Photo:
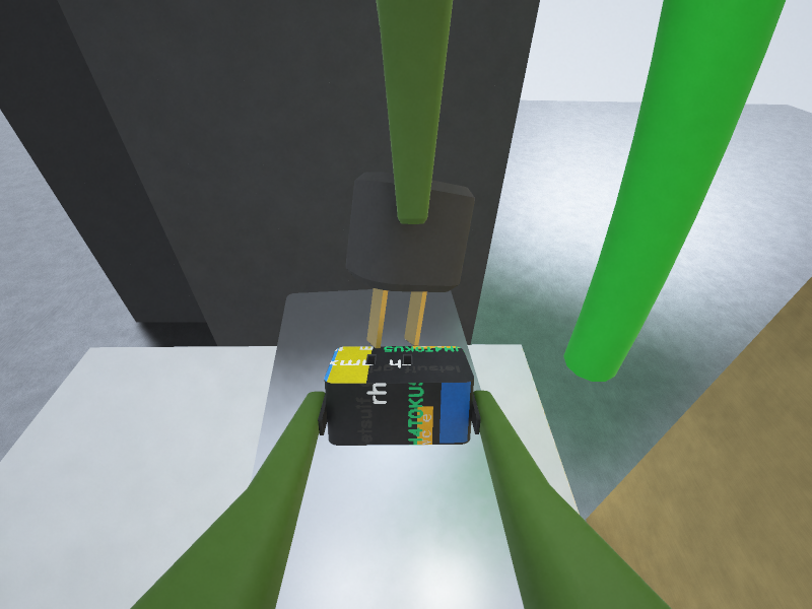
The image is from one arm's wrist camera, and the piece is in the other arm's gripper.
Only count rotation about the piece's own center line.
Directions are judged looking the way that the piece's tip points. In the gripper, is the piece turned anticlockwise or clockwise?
anticlockwise

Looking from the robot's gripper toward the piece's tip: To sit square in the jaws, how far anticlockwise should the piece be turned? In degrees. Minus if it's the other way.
-28

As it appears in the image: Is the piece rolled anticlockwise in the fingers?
yes
